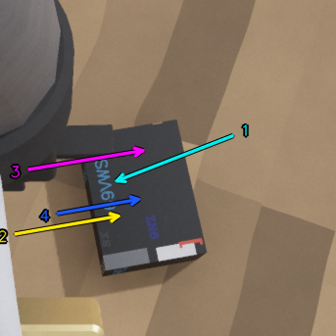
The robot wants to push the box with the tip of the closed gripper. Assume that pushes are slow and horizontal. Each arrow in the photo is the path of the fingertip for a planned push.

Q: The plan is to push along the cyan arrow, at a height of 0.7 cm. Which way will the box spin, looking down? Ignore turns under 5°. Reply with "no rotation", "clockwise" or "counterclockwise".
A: counterclockwise
